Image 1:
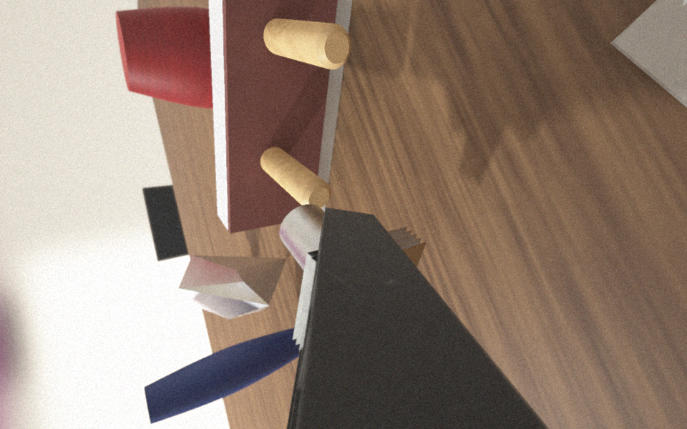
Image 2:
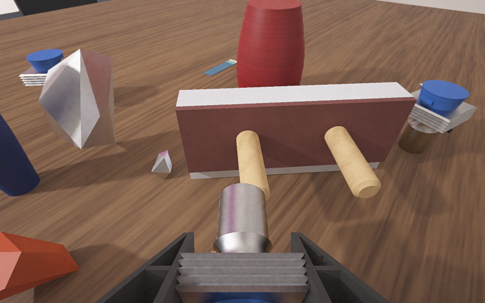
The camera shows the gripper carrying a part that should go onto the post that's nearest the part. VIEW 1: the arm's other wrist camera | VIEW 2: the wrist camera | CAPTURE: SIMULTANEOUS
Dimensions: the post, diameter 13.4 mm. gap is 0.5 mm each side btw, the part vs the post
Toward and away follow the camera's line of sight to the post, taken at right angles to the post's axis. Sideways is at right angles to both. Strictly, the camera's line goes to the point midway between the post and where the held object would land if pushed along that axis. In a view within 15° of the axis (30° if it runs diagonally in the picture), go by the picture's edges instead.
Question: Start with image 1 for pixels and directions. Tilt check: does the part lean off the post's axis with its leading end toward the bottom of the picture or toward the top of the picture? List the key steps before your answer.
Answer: Leading end at (302, 225)
10 mm back along its center line: (315, 240)
If it were straight, that would be at (316, 239)
The difference has a component of 1.6 px toward the bottom of the picture
At about 2.85 px/mm, that's 1.6 / 2.85 = 0.6 mm
Its tail end leans asin(0.6 / 10) = 3° that way, so its leading end points toward the top of the picture
So: up
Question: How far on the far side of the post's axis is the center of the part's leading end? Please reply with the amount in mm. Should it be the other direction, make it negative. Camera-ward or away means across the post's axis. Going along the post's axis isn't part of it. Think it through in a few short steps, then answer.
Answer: Image 1: leading end at (302, 225), post at (319, 198)
Image 2: leading end at (242, 197), post at (256, 199)
Let g be the gap along the axis, d the offset away from image 1's camera, and s the offset downward in image 1
s ≈ 12.0 mm
In image 1 it looks 1.7 mm out along the axis: 0.66 g + 0.75 d - 0.05 s = 1.7
In image 2 it looks -5.6 mm across the axis (right is positive): -0.79 d - 0.61 s = -5.6
Solving: g = 6.0 mm, d = -2.2 mm
So: -2.2
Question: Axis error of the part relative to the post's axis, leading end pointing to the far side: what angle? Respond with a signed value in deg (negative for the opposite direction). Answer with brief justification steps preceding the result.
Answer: Leading end at (302, 225)
10 mm back along its center line: (315, 240)
If it were straight, that would be at (316, 239)
The difference has a component of 1.1 px to the far side
At about 1.98 px/mm, that's 1.1 / 1.98 = 0.6 mm
Its tail end leans asin(0.6 / 10) = 3° that way, so its leading end points to the near side
So: -3
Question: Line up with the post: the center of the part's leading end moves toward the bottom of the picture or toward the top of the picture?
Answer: up
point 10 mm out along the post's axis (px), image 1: (332, 209)
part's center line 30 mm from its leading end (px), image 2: (242, 272)
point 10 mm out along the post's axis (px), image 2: (259, 218)
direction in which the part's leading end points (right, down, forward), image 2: [0.00, -0.67, 0.74]
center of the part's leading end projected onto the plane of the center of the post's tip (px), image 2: (241, 186)
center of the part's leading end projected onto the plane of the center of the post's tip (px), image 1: (295, 217)
